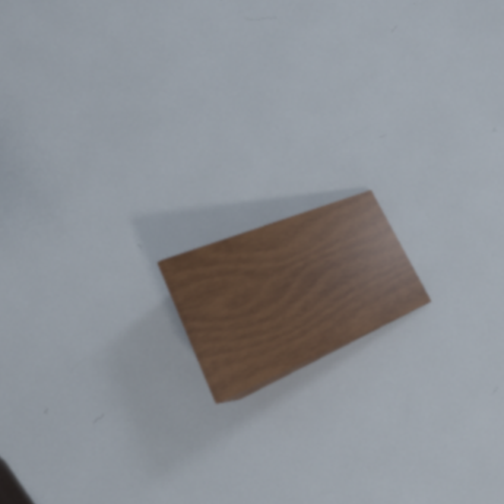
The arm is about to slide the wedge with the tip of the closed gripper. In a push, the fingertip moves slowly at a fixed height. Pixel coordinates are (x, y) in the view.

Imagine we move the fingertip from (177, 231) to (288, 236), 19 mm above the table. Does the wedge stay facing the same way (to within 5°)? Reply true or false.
false
